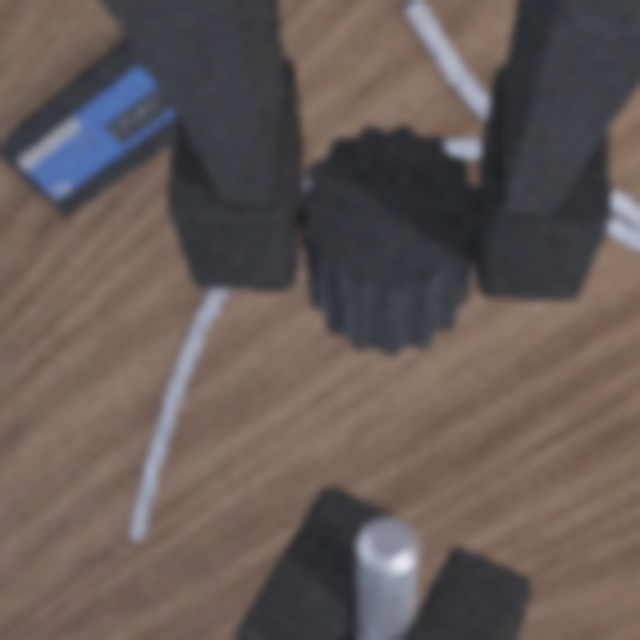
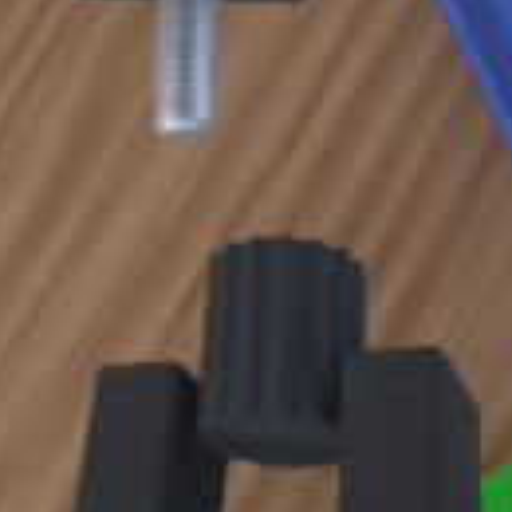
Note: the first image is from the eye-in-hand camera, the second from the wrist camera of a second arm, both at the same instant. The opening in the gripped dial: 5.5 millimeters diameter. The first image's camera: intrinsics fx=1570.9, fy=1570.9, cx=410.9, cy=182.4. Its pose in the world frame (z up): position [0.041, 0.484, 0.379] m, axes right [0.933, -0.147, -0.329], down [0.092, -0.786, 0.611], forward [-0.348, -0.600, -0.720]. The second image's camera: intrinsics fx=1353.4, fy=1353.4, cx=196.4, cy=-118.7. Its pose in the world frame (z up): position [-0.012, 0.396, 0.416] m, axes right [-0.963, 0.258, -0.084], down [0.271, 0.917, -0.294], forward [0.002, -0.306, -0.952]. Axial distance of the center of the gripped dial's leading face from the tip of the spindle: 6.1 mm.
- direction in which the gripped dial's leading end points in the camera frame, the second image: [0.09, -0.77, 0.63]
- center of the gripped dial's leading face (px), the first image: (388, 278)
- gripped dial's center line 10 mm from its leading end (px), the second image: (282, 374)
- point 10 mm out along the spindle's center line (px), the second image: (179, 255)

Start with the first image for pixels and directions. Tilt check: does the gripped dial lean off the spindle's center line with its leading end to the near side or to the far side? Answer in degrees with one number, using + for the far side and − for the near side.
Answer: +10.7

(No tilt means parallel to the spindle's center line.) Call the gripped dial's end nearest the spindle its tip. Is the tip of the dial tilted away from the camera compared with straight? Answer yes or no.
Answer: yes
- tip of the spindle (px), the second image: (183, 136)
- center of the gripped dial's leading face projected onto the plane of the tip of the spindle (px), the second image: (286, 206)
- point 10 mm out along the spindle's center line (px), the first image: (393, 489)
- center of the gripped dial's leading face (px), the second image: (287, 269)

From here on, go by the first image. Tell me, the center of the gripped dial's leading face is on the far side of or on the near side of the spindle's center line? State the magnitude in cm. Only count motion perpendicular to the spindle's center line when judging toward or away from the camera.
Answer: 2.26 cm to the far side

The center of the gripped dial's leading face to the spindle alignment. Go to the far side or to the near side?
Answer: near side
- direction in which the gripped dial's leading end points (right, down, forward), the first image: [-0.02, 0.43, 0.90]
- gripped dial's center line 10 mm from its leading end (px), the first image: (389, 233)
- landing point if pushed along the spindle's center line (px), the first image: (387, 313)

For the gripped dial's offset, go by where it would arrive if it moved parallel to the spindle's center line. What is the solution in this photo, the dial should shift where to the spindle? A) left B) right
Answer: B

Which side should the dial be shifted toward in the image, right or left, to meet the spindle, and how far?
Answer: Right, 1.4 mm
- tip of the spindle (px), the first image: (389, 540)

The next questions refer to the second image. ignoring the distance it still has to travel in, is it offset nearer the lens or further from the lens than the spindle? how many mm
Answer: further from the lens, 20.6 mm

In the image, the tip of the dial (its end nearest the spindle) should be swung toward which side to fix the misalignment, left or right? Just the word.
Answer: left
